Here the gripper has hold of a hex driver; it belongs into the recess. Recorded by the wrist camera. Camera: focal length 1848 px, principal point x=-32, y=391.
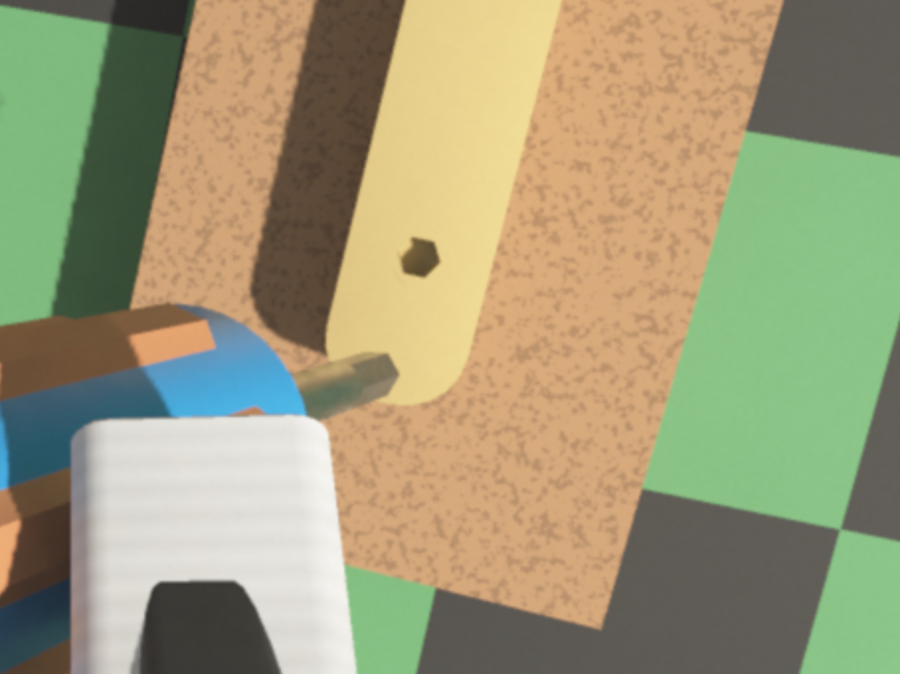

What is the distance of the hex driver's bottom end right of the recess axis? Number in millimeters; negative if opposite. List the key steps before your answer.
Leading end at x=376, y=373, recess at x=418, y=257
Gap along the axis ≈ 44.3 mm
Pushed straight in, it lands at x=387, y=297
Its miss has a component of 29.2 px left
Scale that way ≈ 9.88 px/mm
Offset = 29.2 / 9.88 = 3.0 mm
Answer: -3.0

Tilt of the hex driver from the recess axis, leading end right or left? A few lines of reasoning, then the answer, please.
Leading end at x=376, y=373
50 mm back along its center line: x=110, y=464
If it were straight, that would be at x=353, y=534
The difference has a component of 248.5 px left
At about 17.68 px/mm, that's 248.5 / 17.68 = 14.1 mm
Its rear end leans asin(14.1 / 50) = 16° that way, so its leading end points right
Answer: right

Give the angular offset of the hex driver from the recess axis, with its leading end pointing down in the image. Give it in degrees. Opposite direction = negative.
3

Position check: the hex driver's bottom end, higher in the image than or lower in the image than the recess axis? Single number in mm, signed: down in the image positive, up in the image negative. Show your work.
Leading end at x=376, y=373, recess at x=418, y=257
Gap along the axis ≈ 44.3 mm
Pushed straight in, it lands at x=387, y=297
Its miss has a component of 40.8 px down in the image
Scale that way ≈ 9.56 px/mm
Offset = 40.8 / 9.56 = 4.3 mm
Answer: 4.3

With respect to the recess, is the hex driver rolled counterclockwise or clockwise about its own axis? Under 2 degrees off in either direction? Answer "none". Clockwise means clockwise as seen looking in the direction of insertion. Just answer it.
counterclockwise

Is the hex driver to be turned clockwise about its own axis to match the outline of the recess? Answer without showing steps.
yes
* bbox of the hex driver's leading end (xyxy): [354, 351, 399, 395]
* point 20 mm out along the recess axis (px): x=417, y=283
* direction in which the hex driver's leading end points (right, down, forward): [0.50, -0.11, 0.86]
